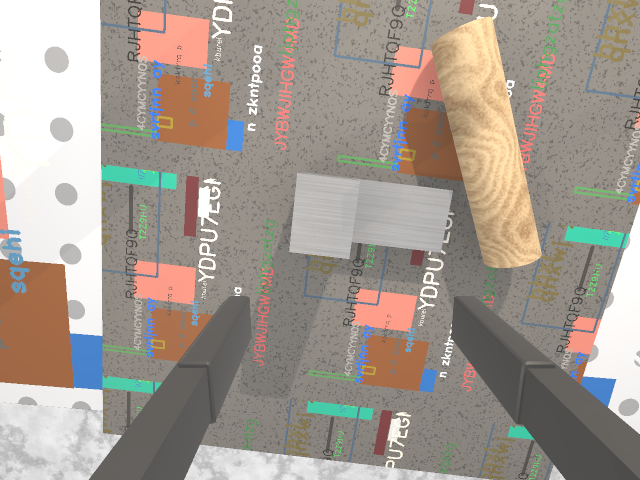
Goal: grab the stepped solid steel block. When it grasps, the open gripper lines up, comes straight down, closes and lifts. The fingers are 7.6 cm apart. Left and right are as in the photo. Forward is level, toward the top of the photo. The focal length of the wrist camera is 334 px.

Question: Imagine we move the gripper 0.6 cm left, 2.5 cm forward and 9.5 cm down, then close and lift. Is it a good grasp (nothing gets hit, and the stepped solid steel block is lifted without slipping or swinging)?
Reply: Yes.
